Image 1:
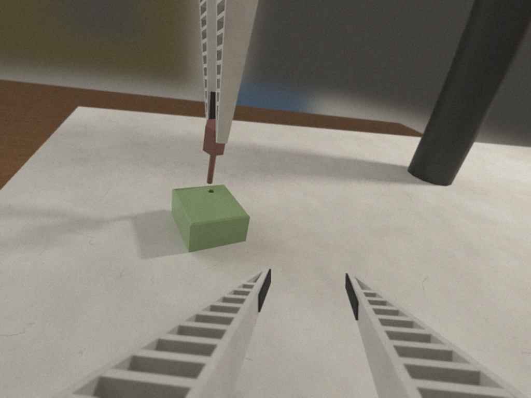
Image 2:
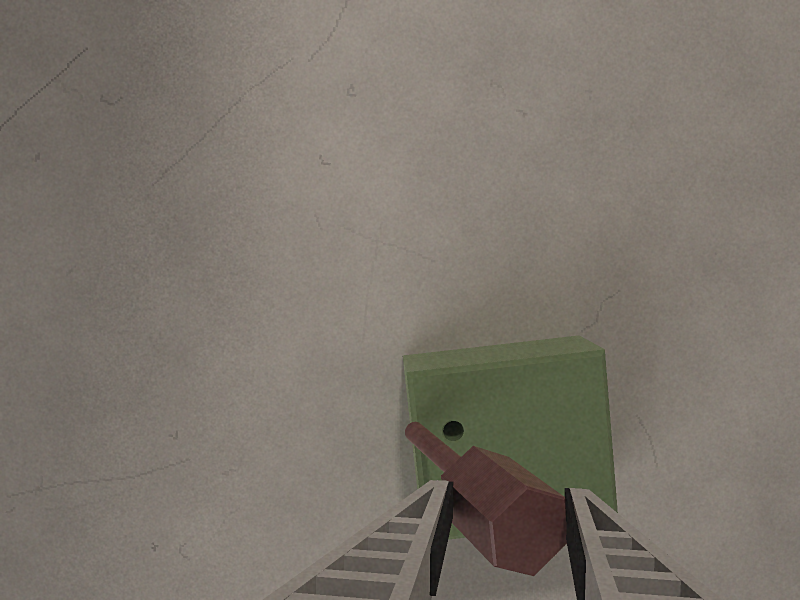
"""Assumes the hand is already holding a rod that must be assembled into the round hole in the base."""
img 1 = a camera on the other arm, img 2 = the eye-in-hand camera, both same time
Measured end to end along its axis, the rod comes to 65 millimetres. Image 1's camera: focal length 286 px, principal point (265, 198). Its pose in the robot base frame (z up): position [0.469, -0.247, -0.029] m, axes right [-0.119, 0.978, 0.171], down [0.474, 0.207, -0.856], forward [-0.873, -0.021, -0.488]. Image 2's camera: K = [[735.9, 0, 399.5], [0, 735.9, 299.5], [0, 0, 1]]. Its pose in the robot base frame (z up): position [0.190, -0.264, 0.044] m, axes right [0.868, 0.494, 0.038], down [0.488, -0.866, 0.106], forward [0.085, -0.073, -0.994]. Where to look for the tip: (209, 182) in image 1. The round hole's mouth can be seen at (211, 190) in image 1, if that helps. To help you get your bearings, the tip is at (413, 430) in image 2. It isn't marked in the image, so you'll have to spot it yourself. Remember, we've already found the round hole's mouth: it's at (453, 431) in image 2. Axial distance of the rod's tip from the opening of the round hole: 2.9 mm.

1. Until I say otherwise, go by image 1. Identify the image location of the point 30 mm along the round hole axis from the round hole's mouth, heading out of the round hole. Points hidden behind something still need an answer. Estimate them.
(213, 161)
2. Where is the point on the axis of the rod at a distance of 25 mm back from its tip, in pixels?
(212, 162)
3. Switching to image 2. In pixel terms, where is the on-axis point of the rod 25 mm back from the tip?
(449, 461)
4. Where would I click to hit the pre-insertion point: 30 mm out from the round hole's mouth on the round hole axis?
(467, 465)
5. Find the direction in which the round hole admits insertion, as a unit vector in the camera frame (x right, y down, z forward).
[-0.04, -0.11, 0.99]
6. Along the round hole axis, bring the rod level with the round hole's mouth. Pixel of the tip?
(413, 428)
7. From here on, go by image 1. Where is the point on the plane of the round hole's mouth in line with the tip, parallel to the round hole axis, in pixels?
(209, 184)
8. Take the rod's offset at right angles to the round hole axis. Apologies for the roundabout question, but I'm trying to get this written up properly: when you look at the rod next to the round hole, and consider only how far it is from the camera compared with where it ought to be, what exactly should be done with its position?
Move it closer to the camera
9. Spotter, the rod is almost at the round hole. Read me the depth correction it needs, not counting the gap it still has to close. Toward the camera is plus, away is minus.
+11.6 mm
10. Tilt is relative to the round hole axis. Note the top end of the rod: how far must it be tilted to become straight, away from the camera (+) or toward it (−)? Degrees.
18°
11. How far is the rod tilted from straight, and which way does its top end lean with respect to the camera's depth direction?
18 degrees, top end toward the camera
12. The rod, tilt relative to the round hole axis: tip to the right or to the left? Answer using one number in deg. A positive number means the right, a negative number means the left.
-2
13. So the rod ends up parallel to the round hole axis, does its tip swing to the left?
No
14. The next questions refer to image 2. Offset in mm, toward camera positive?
4.4 mm
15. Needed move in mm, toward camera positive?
-4.4 mm
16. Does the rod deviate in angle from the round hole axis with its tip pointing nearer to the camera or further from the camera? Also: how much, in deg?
8 degrees nearer
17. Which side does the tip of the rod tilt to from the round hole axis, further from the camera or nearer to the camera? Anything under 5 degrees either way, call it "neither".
Nearer
